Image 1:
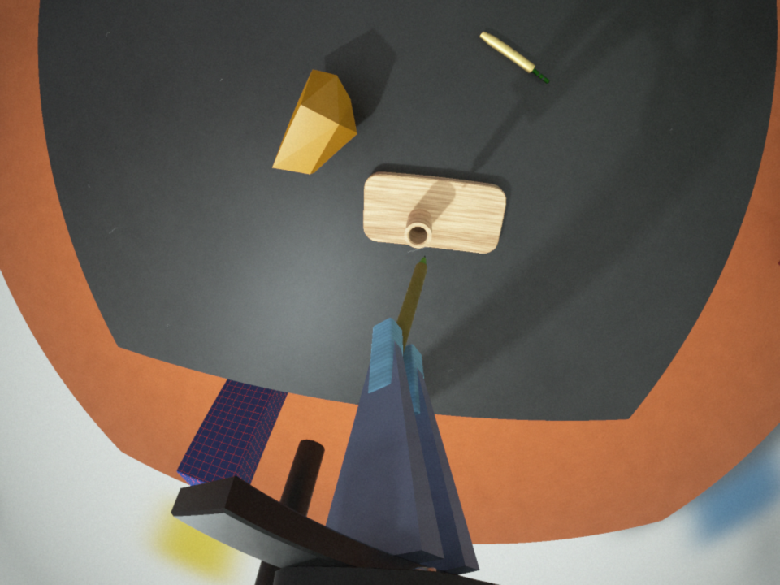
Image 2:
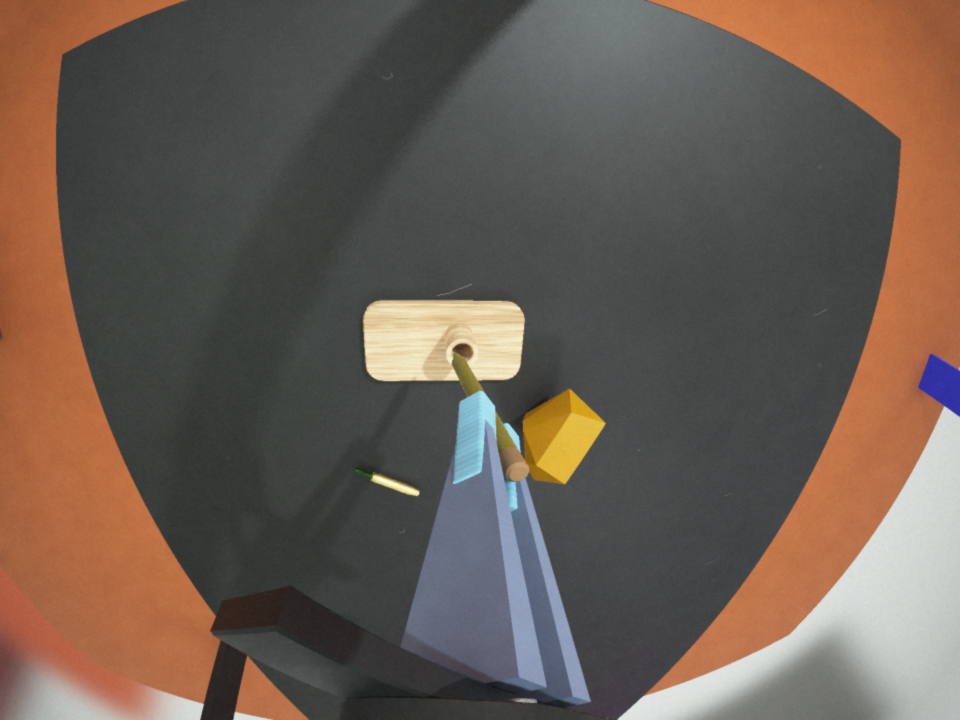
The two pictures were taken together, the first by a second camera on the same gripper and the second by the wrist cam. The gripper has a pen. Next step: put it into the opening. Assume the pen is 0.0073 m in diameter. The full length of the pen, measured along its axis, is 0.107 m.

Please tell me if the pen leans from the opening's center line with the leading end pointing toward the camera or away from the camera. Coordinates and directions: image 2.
Away

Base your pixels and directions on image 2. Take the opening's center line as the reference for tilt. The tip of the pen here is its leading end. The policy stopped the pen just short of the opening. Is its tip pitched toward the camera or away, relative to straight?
Its tip is pitched away from the camera.

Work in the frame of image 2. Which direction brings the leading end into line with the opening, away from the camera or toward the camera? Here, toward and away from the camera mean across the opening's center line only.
Away

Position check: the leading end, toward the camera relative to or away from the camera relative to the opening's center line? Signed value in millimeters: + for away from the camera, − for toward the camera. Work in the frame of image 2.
-7.4

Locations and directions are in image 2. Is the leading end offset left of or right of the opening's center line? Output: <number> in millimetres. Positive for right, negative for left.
-4.4

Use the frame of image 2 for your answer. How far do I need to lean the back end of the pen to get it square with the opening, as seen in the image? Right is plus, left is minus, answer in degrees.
-7.2°
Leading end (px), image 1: (425, 255)
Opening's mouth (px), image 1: (418, 235)
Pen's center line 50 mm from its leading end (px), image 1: (408, 308)
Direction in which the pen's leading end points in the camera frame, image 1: [0.24, -0.60, 0.76]
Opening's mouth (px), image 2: (462, 353)
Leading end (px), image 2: (454, 353)
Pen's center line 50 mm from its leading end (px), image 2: (475, 393)
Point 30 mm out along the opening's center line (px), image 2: (467, 378)
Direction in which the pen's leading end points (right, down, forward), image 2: [-0.23, -0.34, 0.91]
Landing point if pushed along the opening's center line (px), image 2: (452, 343)
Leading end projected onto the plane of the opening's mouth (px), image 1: (425, 245)

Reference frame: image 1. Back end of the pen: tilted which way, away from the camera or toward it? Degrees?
Away from the camera, 4.5°
